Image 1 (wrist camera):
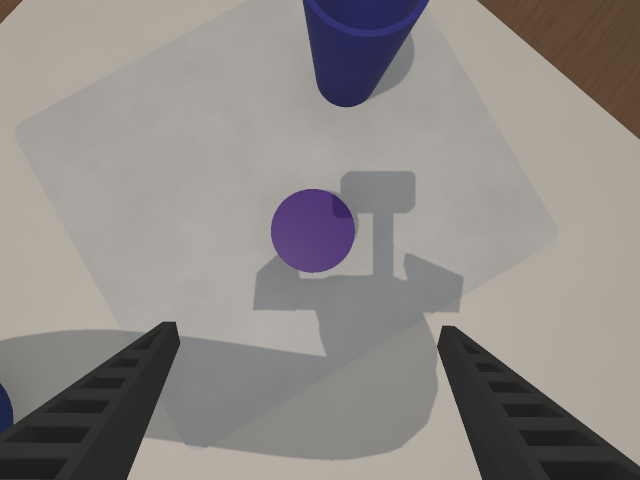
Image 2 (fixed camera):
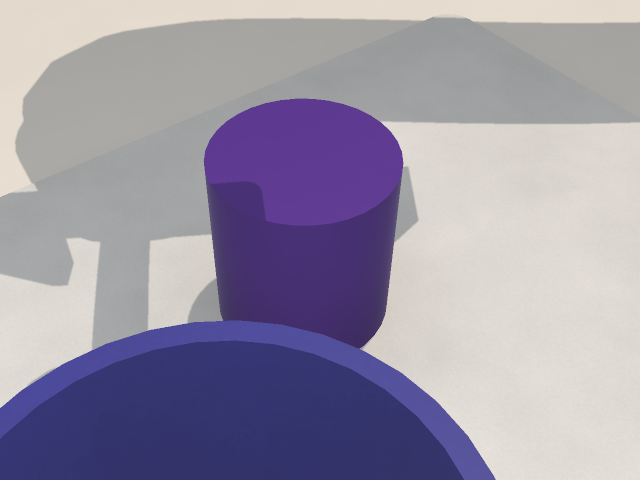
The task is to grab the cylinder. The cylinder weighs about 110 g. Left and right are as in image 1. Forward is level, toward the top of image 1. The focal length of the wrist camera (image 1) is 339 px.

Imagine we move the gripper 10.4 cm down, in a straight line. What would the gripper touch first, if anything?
Nothing

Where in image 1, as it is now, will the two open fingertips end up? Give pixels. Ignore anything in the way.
(242, 294) and (378, 296)
